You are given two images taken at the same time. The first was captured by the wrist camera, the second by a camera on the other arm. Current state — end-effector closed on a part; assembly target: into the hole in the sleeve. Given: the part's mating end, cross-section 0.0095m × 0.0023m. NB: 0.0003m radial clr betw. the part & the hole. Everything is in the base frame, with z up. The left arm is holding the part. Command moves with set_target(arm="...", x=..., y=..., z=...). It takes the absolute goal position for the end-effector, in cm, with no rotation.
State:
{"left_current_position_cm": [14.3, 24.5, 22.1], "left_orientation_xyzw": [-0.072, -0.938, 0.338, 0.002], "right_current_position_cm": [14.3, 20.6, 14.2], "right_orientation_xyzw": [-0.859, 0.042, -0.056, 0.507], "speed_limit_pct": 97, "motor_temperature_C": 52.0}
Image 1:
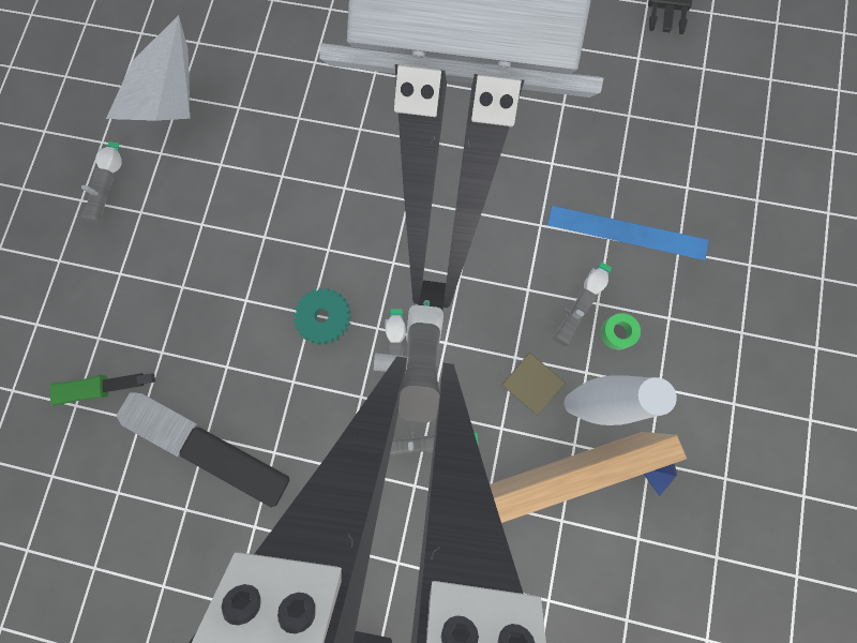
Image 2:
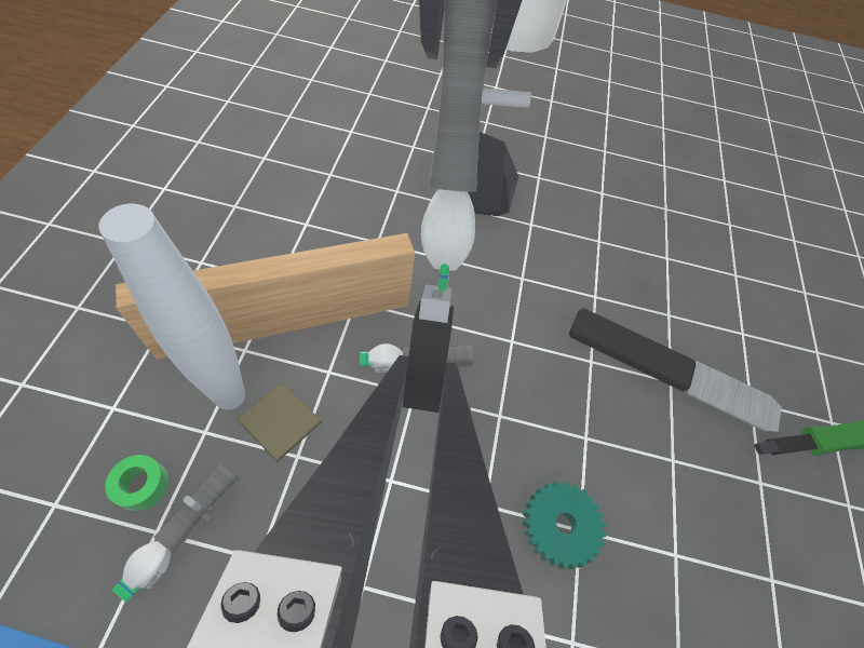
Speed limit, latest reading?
97%
